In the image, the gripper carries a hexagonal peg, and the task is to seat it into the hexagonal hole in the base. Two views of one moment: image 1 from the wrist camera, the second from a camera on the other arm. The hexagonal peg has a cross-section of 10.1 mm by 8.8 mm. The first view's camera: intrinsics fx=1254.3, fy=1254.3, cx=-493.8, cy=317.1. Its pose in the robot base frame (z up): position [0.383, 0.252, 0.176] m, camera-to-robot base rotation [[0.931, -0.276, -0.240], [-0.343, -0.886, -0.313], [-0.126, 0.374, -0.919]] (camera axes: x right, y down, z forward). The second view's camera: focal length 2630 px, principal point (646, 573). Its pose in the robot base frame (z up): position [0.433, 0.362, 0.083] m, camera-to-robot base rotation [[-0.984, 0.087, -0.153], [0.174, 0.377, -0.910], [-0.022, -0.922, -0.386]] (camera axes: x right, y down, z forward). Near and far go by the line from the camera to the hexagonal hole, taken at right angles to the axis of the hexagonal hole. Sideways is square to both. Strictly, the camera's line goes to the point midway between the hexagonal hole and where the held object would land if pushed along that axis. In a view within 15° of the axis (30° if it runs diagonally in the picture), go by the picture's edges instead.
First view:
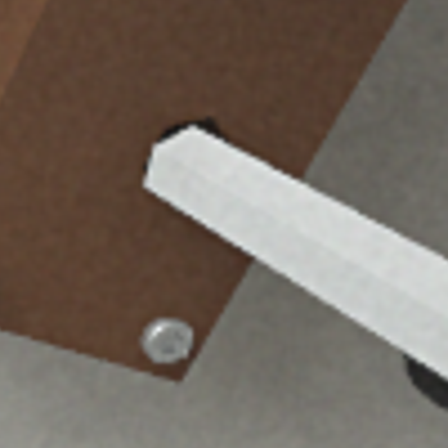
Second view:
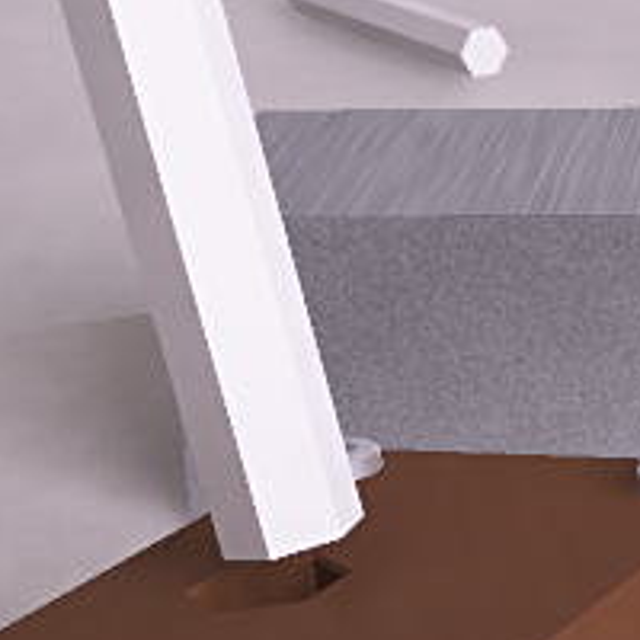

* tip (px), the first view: (182, 165)
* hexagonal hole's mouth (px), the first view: (190, 159)
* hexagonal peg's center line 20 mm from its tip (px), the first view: (289, 227)
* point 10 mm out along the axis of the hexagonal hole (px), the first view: (231, 184)
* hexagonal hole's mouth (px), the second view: (268, 582)
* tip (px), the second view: (294, 537)
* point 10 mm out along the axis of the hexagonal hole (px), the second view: (243, 445)
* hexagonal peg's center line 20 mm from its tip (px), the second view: (213, 256)
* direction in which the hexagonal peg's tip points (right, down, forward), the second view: [0.23, 0.94, 0.26]
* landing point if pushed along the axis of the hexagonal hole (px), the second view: (302, 581)
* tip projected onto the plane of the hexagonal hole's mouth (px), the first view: (170, 158)

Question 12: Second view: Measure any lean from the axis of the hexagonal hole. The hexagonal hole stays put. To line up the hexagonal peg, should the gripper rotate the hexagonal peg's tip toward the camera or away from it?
Rotate the tip 5° away from the camera.

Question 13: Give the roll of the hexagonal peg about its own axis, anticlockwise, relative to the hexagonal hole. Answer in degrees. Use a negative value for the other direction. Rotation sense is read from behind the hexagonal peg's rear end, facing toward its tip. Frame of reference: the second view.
17

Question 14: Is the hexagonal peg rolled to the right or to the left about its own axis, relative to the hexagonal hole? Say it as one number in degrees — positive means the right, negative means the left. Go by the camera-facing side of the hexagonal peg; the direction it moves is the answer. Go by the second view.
17

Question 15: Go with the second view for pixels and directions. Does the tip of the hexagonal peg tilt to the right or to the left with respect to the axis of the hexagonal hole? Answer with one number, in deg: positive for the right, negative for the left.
6

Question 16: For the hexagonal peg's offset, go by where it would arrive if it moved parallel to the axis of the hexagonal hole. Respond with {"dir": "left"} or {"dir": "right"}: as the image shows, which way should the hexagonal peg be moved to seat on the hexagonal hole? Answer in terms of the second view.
{"dir": "left"}

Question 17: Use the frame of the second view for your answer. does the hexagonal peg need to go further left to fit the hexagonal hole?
yes

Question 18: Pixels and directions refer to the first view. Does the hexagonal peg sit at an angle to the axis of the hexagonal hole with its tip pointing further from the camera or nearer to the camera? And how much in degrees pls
7° nearer
